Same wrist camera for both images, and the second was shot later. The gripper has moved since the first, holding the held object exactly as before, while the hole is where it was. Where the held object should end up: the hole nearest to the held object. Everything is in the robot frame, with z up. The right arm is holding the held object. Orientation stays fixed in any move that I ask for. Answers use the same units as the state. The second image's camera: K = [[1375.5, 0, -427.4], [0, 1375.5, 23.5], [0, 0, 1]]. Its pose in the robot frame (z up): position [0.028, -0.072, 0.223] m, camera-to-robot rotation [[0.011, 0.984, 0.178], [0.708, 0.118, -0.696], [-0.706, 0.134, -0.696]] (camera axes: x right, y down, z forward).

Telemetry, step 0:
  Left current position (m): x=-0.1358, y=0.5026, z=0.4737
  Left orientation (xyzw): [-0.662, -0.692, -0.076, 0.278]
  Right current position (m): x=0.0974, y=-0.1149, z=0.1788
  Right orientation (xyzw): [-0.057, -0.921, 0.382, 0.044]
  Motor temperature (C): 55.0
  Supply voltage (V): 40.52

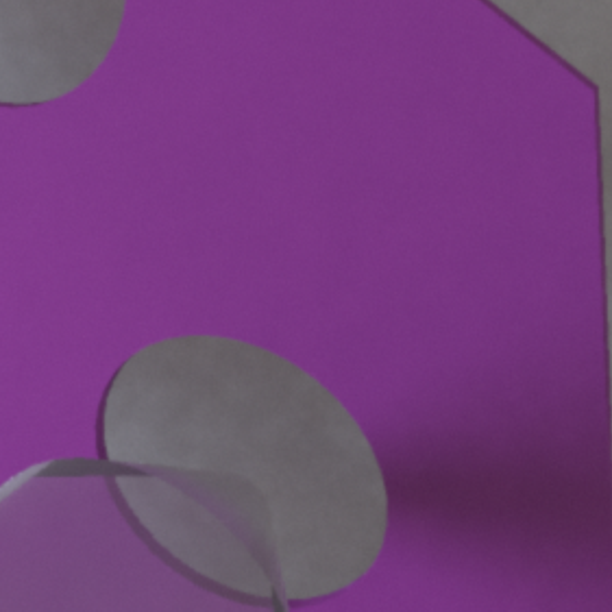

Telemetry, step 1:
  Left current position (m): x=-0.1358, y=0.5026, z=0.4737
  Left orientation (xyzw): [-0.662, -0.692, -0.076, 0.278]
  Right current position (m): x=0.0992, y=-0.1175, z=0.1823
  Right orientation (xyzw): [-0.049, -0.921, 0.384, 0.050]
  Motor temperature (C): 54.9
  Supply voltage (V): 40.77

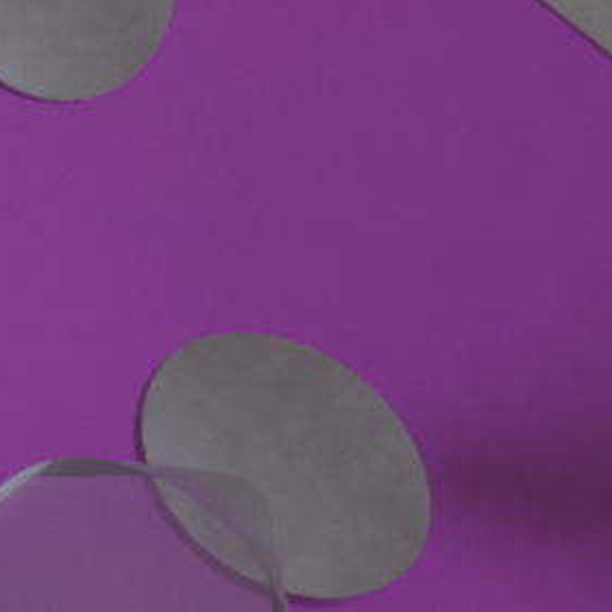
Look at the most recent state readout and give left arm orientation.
[-0.662, -0.692, -0.076, 0.278]
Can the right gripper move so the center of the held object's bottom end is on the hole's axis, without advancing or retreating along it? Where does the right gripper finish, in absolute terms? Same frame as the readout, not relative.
x=0.0992, y=-0.1174, z=0.1823
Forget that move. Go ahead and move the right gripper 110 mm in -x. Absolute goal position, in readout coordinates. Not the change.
x=-0.0108, y=-0.1175, z=0.1823
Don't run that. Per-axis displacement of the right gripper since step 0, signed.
x=0.0018, y=-0.0026, z=0.0035
